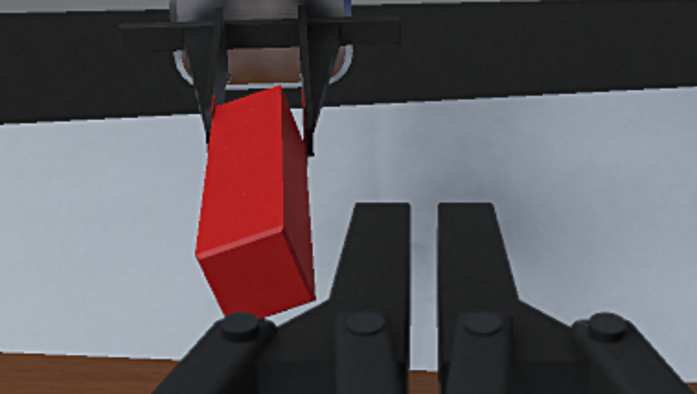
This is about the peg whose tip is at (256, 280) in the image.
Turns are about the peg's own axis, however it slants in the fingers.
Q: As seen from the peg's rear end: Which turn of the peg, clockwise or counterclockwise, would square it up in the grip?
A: Counterclockwise
